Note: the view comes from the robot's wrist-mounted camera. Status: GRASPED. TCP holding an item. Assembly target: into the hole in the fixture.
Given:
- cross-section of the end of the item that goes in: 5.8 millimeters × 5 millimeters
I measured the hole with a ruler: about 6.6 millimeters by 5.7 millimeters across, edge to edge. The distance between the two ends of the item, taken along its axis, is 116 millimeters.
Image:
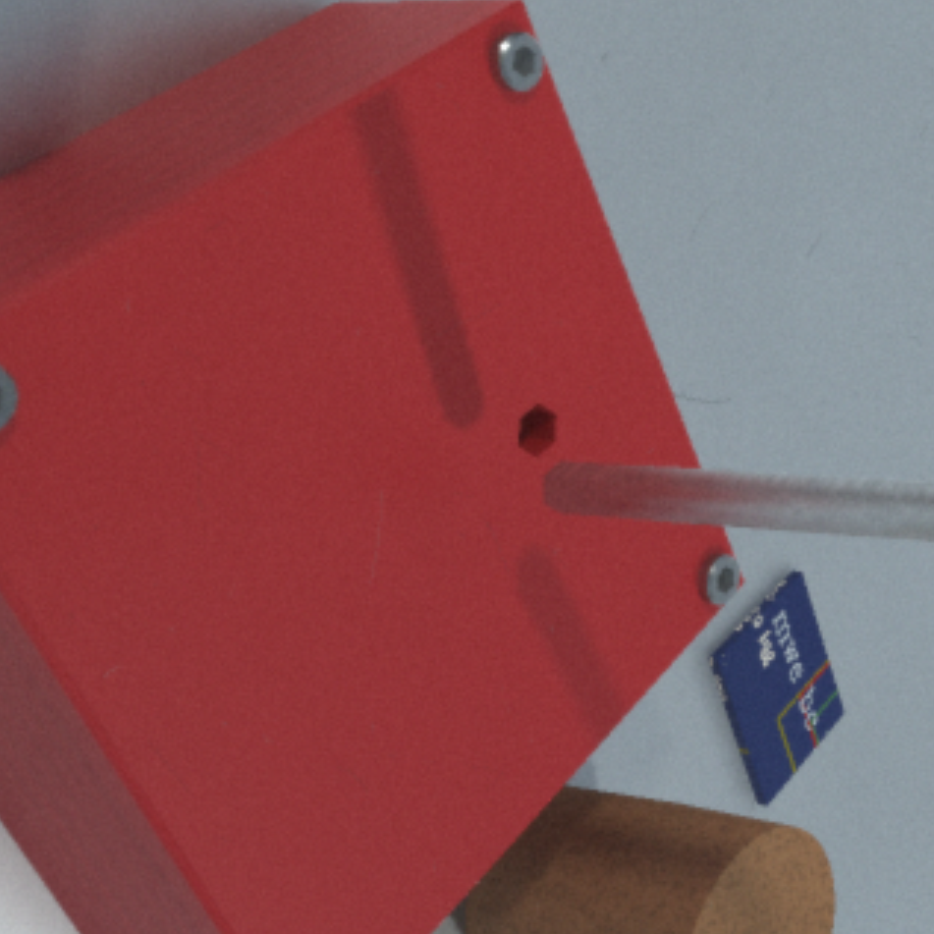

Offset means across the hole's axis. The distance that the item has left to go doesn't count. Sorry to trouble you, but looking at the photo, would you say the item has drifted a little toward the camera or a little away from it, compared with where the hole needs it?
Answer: toward
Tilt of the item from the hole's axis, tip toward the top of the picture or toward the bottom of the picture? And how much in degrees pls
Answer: 4° down
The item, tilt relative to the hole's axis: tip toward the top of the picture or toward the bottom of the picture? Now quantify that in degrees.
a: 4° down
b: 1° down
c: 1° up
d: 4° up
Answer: a
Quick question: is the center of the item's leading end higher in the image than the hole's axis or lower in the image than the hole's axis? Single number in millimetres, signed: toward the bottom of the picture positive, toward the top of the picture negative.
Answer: 6
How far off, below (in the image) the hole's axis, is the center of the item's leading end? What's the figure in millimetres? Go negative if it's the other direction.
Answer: 6
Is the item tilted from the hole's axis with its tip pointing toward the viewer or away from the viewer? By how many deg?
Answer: 1° away
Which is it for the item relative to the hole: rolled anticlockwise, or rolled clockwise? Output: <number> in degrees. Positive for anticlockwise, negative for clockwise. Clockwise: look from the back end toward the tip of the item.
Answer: -1
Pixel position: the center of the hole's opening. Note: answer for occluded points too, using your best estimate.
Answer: [537, 430]
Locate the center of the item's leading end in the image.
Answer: [557, 487]
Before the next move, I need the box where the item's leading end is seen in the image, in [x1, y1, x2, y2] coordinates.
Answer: [540, 462, 574, 511]
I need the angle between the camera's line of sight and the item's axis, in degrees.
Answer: 44
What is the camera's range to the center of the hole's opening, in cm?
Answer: 21.3 cm
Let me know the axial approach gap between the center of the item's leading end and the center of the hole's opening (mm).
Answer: 11
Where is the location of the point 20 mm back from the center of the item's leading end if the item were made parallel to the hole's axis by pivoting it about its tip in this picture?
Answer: [696, 509]
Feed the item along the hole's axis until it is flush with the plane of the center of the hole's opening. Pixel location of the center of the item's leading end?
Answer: [487, 475]
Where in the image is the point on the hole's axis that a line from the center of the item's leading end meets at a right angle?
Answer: [607, 440]
